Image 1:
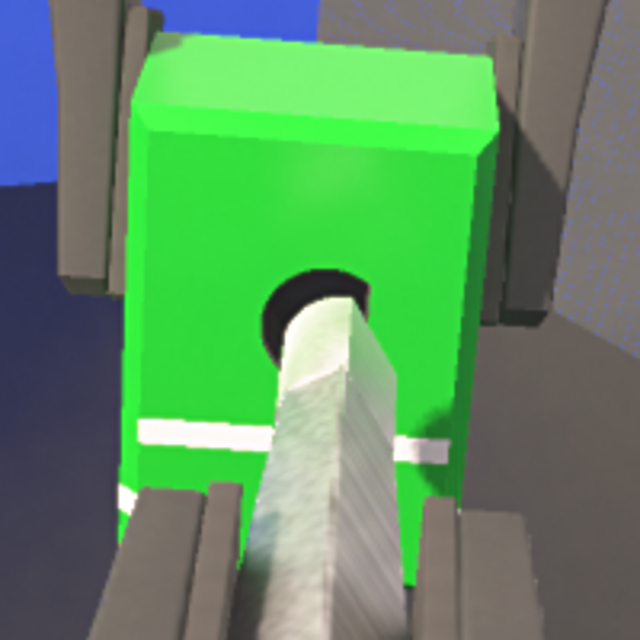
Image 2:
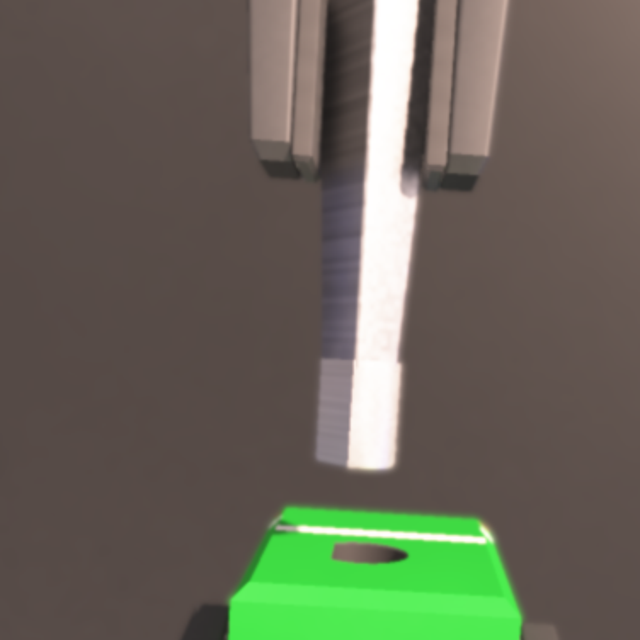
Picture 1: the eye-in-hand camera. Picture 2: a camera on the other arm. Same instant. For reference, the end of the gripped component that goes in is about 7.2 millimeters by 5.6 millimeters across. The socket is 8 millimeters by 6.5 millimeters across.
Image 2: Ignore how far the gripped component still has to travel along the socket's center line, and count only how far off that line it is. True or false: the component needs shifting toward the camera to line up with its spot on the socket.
False
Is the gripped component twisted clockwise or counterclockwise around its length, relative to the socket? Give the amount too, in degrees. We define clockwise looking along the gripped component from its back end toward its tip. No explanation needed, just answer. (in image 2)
31° counterclockwise
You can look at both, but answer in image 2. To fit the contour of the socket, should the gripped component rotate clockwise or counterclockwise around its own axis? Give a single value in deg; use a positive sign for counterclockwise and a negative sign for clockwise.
-31
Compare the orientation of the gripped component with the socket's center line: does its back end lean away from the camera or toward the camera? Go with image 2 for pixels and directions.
away
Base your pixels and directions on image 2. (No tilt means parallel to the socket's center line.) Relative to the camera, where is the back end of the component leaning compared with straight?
Away from the camera
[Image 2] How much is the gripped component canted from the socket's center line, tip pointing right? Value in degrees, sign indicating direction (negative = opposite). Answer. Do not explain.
0
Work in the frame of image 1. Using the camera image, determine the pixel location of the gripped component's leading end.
[344, 346]
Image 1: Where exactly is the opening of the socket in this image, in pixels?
[325, 328]
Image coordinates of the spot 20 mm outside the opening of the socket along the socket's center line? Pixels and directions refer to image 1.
[312, 480]
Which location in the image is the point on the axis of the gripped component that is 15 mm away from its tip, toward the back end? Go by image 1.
[334, 485]
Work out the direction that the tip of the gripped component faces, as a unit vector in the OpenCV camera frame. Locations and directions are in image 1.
[0.01, -0.49, 0.87]
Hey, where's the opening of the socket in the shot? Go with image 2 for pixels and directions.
[362, 552]
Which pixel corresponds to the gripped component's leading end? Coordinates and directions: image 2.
[352, 464]
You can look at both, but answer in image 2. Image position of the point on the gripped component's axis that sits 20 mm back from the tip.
[366, 226]
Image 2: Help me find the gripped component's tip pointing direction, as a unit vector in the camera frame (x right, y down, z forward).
[-0.07, 0.99, 0.13]
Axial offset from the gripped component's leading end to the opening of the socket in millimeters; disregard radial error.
8.4 mm
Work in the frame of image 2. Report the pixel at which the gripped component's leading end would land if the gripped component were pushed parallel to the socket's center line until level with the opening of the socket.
[347, 558]
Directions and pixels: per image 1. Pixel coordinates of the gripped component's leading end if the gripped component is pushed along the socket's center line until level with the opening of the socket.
[348, 290]
